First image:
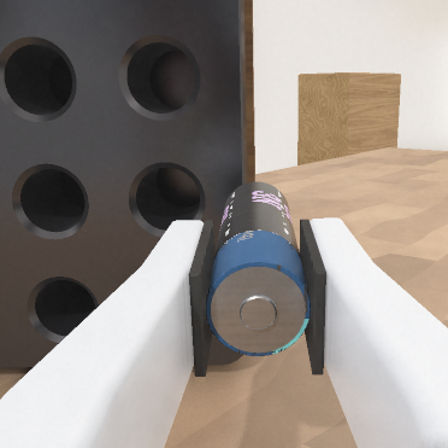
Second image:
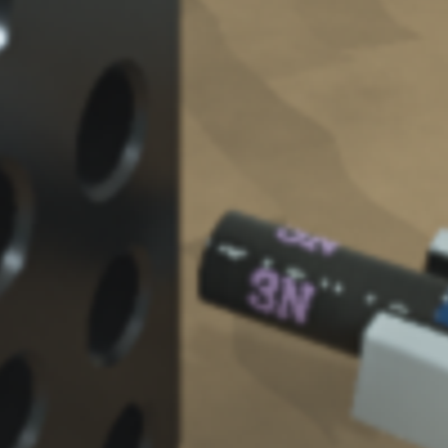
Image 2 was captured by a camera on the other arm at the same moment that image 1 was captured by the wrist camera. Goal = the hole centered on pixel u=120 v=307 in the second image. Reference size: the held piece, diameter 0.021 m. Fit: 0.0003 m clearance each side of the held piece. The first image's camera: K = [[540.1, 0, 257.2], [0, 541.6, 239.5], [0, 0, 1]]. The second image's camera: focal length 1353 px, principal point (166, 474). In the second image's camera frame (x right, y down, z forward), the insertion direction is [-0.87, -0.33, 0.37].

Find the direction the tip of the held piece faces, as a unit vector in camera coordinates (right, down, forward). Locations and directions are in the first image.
[-0.01, -0.32, 0.95]
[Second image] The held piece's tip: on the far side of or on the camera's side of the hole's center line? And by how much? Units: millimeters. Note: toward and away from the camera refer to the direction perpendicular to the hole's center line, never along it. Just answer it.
25.3 mm to the far side
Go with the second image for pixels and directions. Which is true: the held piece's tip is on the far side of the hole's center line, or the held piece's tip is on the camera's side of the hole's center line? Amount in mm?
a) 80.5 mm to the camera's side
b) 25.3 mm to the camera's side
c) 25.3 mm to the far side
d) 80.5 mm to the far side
c
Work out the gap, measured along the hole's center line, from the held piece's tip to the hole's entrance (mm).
6.3
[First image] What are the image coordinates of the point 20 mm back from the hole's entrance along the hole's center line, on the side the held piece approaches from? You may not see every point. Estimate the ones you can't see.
(155, 214)
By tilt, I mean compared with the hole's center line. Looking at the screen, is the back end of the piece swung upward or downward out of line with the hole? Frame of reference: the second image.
downward
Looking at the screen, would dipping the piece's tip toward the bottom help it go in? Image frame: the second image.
Yes
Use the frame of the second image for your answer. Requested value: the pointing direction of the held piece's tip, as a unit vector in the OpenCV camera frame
[-0.87, -0.36, 0.33]
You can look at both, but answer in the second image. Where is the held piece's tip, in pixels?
(218, 256)
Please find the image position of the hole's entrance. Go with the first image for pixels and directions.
(167, 200)
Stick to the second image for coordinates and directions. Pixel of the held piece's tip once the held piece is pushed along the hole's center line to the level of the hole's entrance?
(192, 248)
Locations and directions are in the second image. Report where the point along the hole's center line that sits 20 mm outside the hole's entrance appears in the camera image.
(209, 336)
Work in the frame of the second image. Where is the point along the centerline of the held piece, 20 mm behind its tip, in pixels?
(303, 285)
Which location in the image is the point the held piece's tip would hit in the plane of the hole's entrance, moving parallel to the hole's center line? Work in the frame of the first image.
(256, 209)
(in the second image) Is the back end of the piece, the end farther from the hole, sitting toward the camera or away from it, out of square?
Away from it
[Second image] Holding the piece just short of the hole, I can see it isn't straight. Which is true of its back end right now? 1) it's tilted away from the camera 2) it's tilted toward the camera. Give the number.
1
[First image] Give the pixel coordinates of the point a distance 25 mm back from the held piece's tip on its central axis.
(257, 238)
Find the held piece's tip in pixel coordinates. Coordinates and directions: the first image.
(256, 213)
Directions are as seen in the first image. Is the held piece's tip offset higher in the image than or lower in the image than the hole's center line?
Lower
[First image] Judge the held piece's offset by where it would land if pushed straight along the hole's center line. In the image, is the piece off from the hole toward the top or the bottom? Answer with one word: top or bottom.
bottom
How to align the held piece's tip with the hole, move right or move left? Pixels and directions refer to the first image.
Left
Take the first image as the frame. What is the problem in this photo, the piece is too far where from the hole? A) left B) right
B
